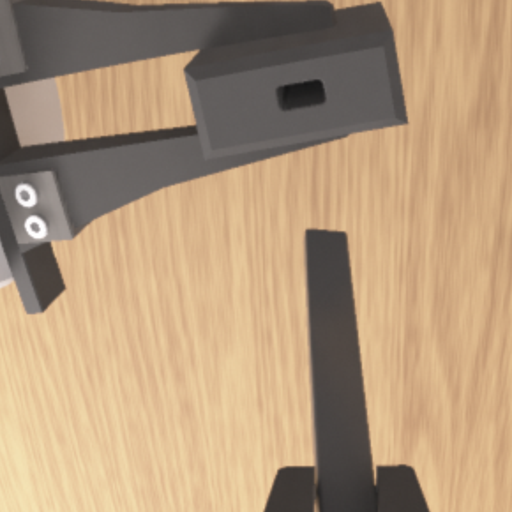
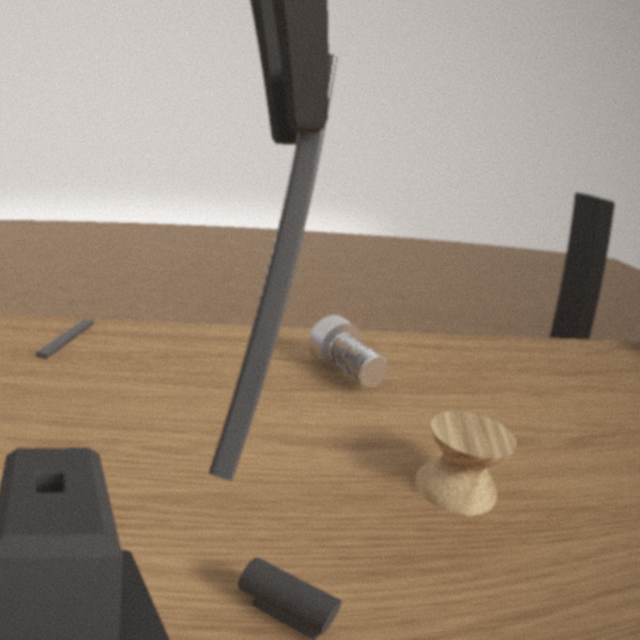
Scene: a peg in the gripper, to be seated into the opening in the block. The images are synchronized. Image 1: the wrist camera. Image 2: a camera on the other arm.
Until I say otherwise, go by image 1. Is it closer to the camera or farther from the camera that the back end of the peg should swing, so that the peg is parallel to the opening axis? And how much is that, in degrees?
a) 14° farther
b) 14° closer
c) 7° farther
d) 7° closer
b
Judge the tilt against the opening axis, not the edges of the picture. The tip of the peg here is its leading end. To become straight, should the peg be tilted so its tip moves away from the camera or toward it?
It should be tilted so its tip moves away from the camera.
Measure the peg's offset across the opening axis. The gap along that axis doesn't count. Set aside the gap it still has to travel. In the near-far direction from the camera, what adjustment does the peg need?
Move it nearer the camera.
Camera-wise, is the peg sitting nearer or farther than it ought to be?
farther
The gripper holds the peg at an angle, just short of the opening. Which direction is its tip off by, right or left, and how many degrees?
Left, 5 degrees
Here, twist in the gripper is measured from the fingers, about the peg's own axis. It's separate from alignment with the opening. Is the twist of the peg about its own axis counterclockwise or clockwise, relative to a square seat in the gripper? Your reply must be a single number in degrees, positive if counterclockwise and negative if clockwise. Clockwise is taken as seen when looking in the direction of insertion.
-10
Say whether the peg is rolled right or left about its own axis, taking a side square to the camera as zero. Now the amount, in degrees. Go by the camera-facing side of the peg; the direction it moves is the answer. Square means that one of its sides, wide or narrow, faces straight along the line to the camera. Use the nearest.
Right, 12°
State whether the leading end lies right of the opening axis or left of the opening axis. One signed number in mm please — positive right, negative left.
+6.6
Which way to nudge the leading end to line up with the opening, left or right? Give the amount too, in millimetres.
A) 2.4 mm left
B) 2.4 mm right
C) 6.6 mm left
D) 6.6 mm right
C
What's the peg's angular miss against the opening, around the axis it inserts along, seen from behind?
19 degrees clockwise
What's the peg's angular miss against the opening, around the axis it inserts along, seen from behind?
19 degrees clockwise
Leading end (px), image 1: (325, 238)
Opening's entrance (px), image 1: (301, 94)
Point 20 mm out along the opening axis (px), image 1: (295, 126)
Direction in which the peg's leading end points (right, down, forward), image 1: [-0.07, -0.55, 0.83]
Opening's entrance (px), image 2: (49, 481)
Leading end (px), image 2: (221, 470)
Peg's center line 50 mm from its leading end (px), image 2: (304, 164)
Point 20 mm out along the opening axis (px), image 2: (47, 357)
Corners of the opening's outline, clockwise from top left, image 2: (35, 471), (63, 471), (64, 492), (34, 492)
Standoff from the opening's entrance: 1.0 mm
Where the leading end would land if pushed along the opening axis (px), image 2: (221, 476)
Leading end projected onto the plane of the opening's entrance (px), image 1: (325, 236)
